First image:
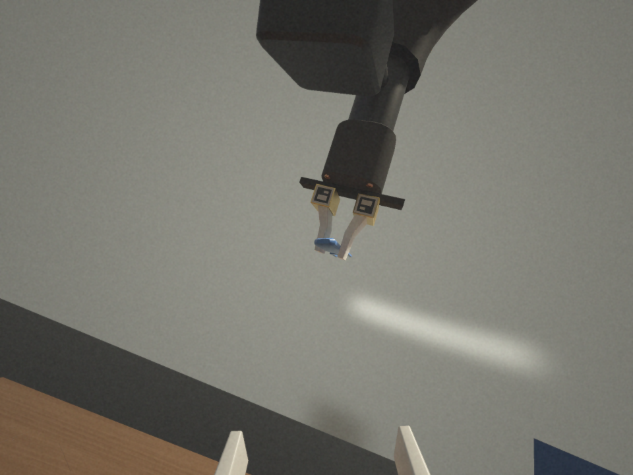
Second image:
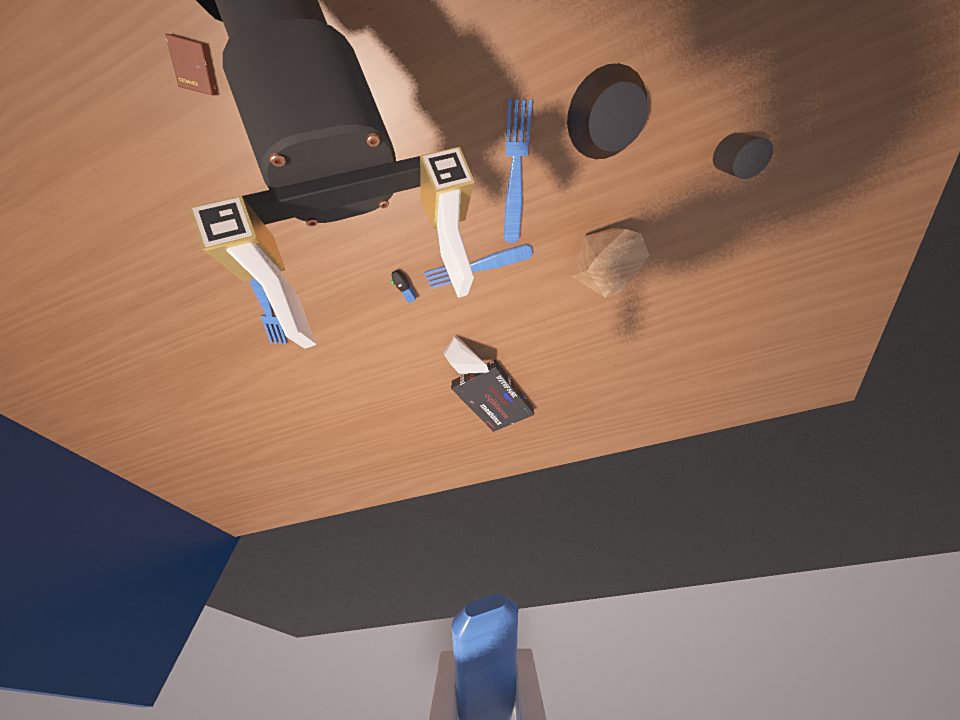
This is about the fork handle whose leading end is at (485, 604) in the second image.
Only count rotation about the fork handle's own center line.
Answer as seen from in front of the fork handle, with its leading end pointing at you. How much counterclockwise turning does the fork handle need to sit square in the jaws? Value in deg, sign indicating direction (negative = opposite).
-17
